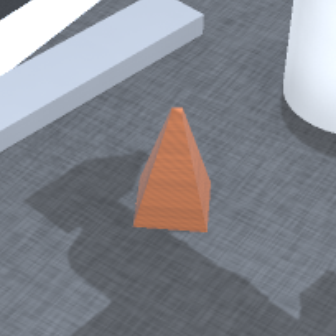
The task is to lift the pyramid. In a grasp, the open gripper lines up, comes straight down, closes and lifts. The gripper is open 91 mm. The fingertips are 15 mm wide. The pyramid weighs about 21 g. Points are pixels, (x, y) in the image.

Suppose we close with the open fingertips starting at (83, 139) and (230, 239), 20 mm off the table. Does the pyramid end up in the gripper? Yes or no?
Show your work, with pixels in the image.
Way in: clear.
The fingers overlap it by 27 mm from their tips.
They meet a corner or a slope.
That's too steep for friction to hold.
Answer: No
